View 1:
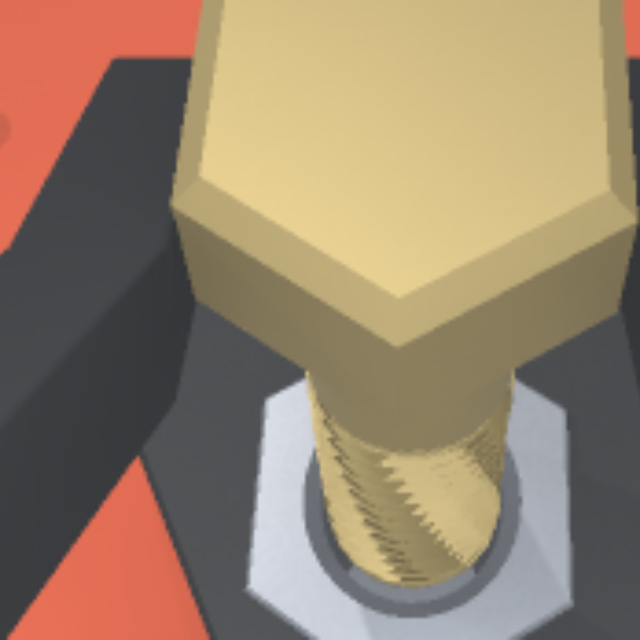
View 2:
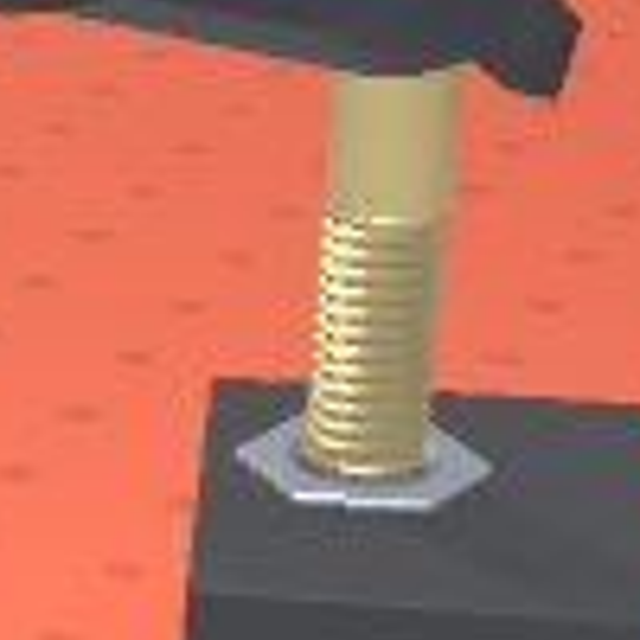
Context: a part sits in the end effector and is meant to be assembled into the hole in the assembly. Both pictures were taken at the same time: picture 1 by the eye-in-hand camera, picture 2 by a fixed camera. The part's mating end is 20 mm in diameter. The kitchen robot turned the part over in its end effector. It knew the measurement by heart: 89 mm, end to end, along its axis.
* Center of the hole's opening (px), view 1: (412, 495)
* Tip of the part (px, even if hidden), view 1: (412, 495)
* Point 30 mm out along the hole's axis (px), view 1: (412, 396)
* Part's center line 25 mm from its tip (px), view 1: (411, 413)
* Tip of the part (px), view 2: (363, 455)
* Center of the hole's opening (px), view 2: (363, 456)
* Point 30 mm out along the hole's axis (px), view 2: (380, 281)
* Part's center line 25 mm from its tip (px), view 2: (377, 310)
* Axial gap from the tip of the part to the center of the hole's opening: 0.2 mm
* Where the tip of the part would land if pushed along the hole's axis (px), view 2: (363, 456)
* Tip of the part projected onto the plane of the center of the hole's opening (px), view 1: (412, 495)
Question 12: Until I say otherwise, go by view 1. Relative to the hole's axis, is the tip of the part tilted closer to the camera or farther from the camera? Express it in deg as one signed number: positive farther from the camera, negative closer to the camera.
0
